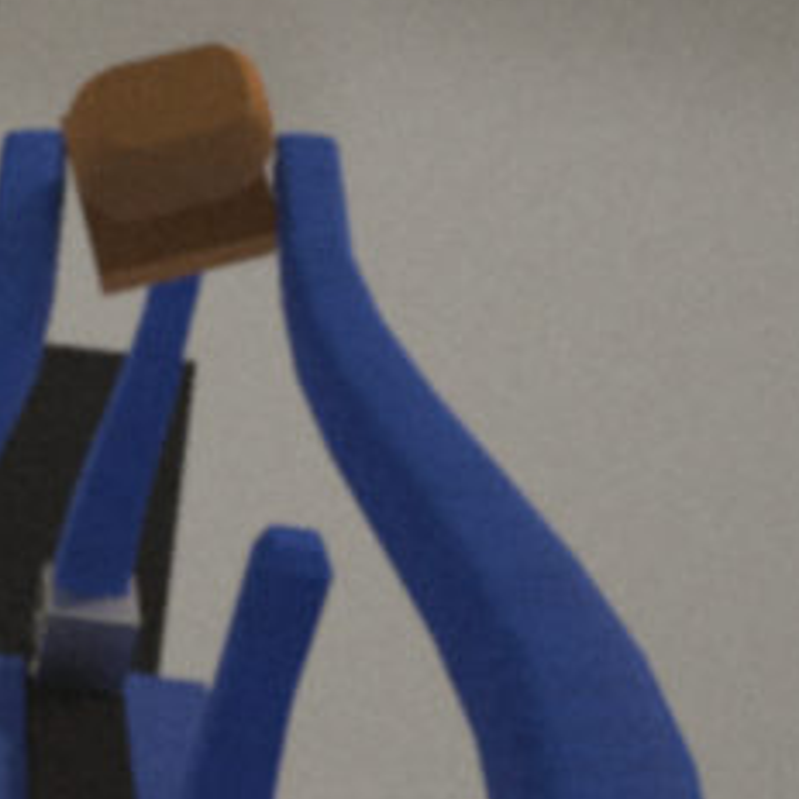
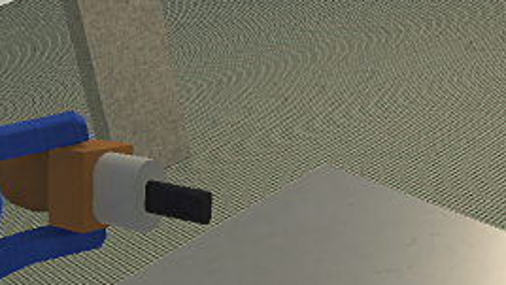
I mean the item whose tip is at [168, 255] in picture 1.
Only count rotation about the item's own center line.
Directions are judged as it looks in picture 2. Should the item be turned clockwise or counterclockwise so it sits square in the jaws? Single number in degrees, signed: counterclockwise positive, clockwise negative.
15.1
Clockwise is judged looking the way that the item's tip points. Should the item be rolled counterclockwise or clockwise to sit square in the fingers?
Clockwise
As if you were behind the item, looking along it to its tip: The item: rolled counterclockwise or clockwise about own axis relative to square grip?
Counterclockwise
